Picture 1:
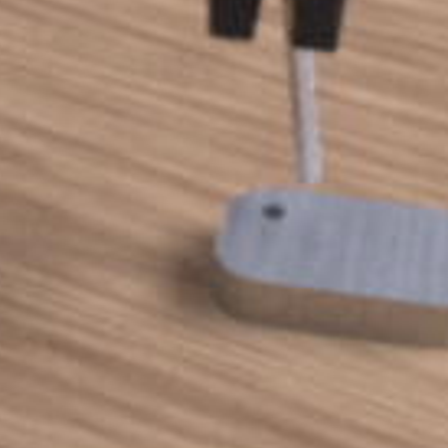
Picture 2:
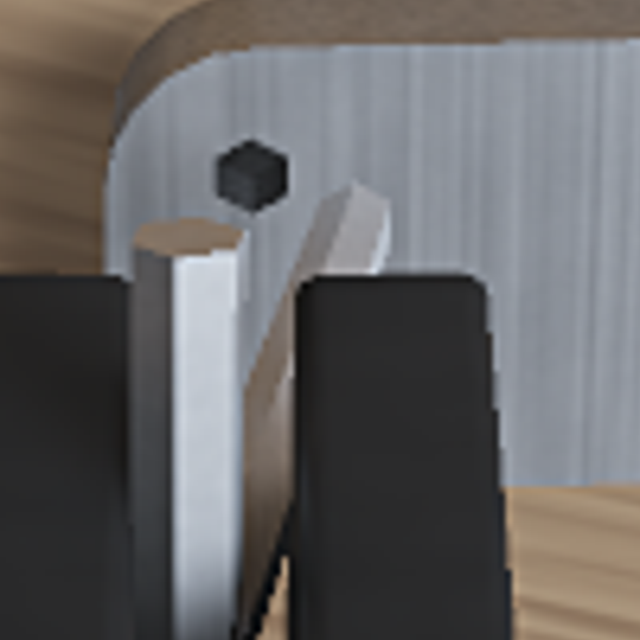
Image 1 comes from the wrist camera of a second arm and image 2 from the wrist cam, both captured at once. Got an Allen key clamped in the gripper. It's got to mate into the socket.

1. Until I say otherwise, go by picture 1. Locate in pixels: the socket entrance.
[273, 211]
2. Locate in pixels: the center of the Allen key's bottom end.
[309, 180]
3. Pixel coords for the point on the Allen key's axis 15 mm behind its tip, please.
[302, 96]
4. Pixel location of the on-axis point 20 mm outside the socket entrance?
[282, 107]
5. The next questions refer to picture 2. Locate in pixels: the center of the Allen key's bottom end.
[356, 218]
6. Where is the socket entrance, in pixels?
[251, 176]
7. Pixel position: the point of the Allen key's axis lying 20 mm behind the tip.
[300, 371]
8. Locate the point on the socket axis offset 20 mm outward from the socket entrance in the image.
[256, 353]
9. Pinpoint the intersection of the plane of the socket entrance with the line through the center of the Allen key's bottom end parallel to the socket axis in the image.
[350, 165]
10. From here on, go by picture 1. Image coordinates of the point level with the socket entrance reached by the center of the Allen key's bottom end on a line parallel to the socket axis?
[305, 214]
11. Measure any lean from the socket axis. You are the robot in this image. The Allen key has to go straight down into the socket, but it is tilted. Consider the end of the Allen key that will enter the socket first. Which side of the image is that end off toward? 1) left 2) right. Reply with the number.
2
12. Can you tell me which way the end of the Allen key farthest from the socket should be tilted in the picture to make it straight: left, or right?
Right
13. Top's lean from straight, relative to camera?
6° away from the camera.
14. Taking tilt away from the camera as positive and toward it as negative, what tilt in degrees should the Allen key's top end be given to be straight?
-6°
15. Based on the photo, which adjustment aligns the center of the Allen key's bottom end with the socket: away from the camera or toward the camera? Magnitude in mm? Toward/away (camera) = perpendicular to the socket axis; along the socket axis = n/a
0 mm
